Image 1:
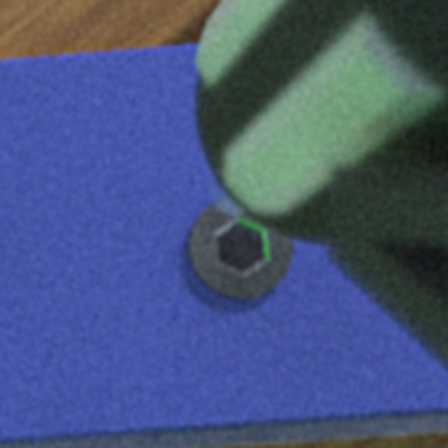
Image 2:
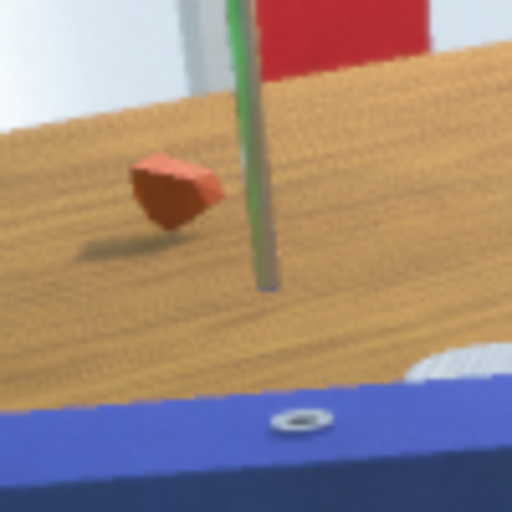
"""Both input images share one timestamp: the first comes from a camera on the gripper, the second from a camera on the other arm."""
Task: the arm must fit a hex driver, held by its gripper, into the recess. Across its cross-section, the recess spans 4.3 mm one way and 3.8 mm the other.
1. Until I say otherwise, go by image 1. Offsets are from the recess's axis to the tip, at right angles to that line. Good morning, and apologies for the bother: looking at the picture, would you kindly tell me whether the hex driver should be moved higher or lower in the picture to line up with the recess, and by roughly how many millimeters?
Lower, by 2.4 mm
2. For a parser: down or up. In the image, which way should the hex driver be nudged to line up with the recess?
down
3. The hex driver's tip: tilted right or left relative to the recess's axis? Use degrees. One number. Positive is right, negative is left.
0
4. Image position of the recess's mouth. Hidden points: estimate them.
(241, 246)
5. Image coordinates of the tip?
(234, 194)
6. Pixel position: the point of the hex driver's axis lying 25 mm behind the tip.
(286, 149)
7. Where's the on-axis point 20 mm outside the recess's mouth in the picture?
(278, 220)
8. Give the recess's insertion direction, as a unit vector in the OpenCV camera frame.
[0.09, 0.15, 0.98]
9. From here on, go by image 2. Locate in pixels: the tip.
(268, 288)
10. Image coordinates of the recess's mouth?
(302, 419)
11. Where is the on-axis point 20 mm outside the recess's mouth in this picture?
(286, 267)
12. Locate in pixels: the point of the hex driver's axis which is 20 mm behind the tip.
(252, 127)
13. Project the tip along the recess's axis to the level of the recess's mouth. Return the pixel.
(282, 415)
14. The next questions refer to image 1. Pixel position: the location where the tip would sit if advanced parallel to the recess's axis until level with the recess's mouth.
(206, 218)
